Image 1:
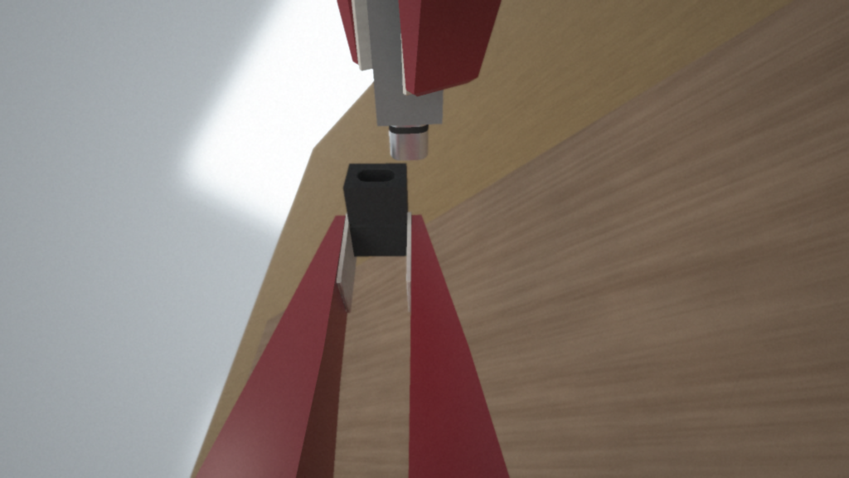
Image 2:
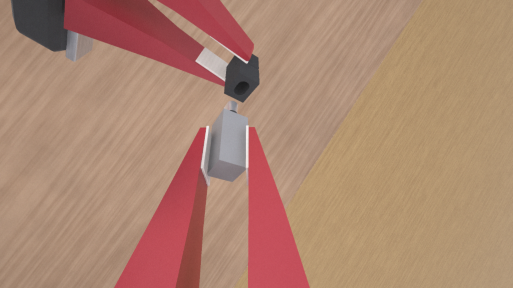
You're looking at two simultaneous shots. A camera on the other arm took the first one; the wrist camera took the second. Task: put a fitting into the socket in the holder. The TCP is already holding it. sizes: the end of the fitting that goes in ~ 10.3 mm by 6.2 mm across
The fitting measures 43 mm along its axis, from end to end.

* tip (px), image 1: (409, 154)
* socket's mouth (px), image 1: (376, 174)
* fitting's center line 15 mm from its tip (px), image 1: (407, 100)
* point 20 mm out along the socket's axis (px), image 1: (369, 106)
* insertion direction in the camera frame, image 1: [0.00, 0.76, 0.65]
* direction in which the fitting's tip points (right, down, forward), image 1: [0.00, 0.76, 0.65]
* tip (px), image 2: (230, 106)
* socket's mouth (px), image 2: (241, 88)
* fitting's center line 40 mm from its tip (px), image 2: (226, 165)
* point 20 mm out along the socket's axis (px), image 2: (240, 114)
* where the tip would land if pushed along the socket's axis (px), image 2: (231, 98)
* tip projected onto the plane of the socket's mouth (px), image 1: (410, 176)
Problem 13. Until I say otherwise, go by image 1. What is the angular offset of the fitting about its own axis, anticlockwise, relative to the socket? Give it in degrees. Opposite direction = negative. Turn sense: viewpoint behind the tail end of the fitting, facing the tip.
+4
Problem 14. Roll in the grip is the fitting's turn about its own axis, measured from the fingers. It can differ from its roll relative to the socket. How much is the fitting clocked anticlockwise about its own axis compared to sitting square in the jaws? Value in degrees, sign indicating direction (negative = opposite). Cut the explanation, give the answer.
-31
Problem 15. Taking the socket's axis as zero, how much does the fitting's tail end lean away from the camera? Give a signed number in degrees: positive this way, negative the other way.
0
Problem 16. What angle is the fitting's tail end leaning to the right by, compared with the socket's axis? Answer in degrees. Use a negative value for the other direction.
0
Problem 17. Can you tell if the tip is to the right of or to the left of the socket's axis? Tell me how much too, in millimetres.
right, 10 mm
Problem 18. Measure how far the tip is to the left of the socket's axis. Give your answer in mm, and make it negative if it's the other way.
-10
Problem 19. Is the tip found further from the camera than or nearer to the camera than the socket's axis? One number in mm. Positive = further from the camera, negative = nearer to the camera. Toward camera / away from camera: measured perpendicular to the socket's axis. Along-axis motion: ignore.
-2
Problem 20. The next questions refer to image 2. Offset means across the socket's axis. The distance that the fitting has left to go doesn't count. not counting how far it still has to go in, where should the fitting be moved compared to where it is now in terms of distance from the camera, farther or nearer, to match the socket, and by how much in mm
nearer, 8 mm
